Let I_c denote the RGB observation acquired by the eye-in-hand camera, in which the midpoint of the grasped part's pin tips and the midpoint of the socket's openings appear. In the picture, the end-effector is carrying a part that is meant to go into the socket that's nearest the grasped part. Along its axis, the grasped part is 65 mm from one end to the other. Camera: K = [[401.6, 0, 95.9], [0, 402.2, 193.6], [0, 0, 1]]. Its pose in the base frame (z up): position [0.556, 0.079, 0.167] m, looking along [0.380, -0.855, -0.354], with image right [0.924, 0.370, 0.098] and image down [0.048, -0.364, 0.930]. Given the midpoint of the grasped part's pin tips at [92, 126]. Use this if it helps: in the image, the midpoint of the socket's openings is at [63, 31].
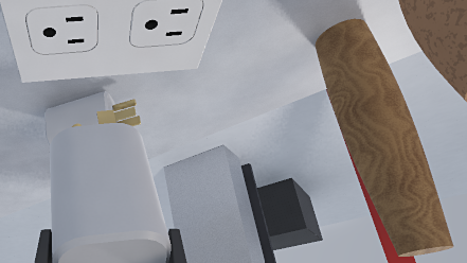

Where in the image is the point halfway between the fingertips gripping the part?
[109, 238]

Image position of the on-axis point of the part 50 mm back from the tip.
[107, 228]

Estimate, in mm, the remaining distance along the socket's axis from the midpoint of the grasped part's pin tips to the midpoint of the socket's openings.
47 mm

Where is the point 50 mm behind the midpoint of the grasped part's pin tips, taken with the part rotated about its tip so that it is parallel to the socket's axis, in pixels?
[106, 253]

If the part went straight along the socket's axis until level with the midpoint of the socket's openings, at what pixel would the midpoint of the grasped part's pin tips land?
[82, 31]

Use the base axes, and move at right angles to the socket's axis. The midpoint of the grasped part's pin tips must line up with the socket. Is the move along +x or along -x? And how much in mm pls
-x, 8 mm

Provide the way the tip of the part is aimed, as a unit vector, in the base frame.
[0.13, -0.34, -0.93]

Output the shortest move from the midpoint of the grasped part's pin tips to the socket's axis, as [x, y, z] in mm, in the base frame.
[-7.8, -2.1, 0.0]

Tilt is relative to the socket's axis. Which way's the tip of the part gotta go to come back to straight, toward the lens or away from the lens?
Toward

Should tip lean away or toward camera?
toward

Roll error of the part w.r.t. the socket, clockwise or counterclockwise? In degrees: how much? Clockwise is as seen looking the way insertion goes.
0°

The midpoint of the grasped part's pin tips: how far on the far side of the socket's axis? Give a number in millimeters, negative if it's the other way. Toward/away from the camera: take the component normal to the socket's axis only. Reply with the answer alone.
1

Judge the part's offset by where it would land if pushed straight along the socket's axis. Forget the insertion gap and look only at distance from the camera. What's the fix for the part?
Move it toward the camera.

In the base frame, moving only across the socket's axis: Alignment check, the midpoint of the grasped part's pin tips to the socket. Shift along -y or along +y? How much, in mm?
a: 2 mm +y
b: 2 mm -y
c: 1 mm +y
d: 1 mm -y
b

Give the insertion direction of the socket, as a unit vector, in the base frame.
[0.00, 0.00, -1.00]
